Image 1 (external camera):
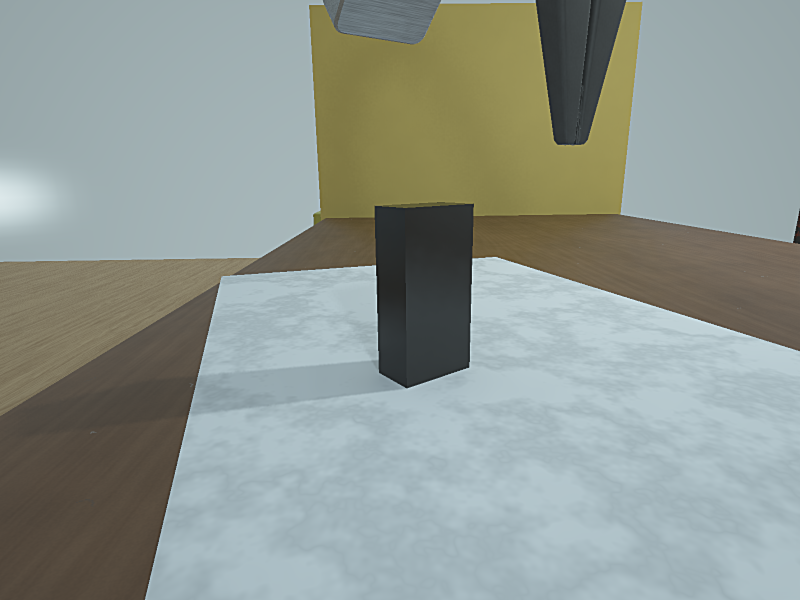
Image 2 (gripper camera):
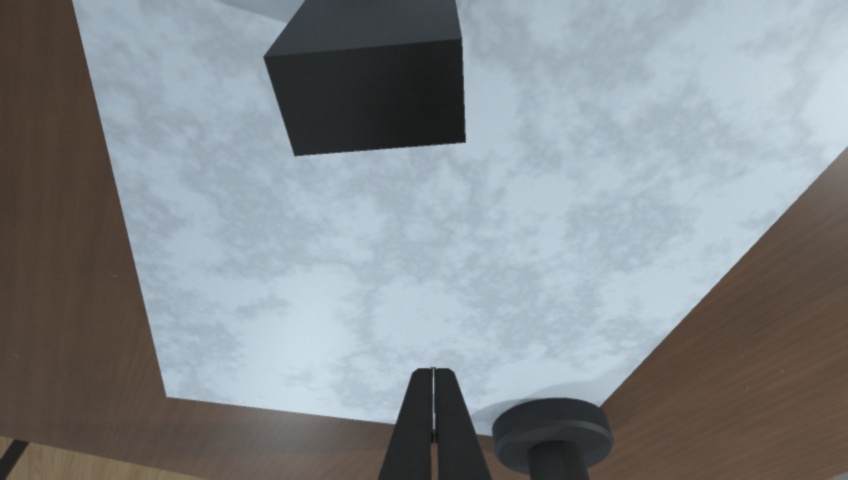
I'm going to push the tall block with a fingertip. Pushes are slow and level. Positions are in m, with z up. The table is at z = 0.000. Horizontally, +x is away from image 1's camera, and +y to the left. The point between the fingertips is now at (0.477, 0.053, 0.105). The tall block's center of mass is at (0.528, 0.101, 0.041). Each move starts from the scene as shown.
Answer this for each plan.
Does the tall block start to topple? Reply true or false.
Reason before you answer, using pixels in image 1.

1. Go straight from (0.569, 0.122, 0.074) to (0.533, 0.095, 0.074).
Center of mass: (424, 291)
Path: (382, 217) to (435, 222)
The push is 0.074 m up, and the edge of the base is 0.013 m past the center of mass.
Tipping takes table friction over about 0.2, and most tables have more.
Answer: true

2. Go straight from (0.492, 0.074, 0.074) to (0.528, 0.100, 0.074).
Center of mass: (424, 291)
Path: (497, 232) to (425, 224)
The push is 0.074 m up, and the edge of the base is 0.012 m past the center of mass.
Tipping takes table friction over about 0.2, and most tables have more.
Answer: true
